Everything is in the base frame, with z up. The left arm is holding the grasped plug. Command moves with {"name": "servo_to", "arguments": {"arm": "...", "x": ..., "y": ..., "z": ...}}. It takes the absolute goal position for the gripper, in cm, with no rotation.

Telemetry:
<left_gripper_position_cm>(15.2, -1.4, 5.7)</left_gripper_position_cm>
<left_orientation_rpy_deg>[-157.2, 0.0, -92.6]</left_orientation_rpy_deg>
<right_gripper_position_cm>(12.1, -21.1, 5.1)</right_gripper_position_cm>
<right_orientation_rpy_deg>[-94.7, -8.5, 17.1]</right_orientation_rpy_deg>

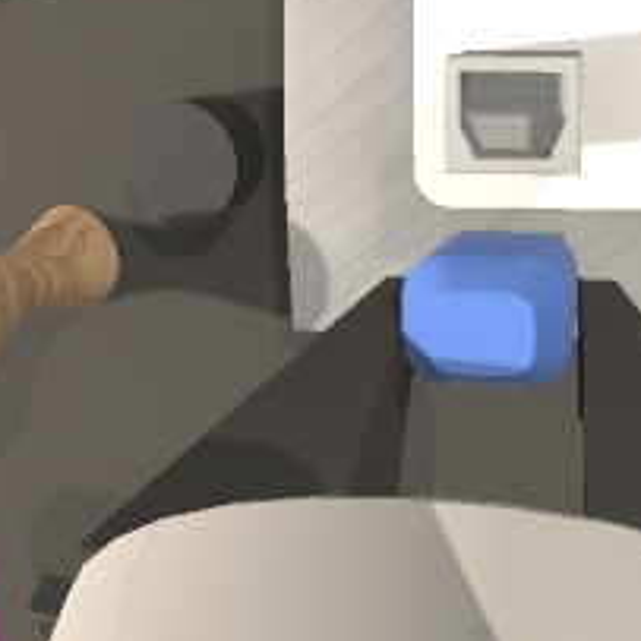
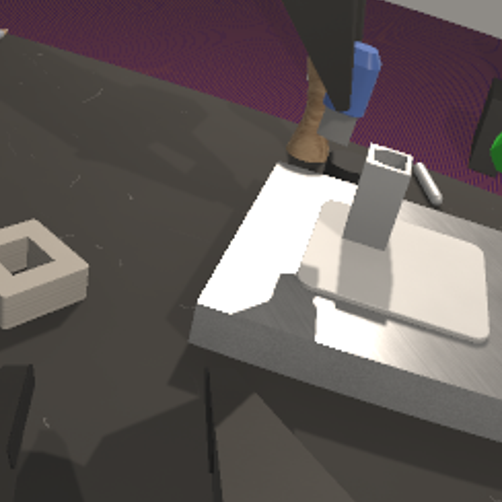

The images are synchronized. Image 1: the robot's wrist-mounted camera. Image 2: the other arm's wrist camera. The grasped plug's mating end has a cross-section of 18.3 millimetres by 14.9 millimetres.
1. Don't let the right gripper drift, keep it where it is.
{"name": "servo_to", "arguments": {"arm": "right", "x": 12.1, "y": -21.1, "z": 5.1}}
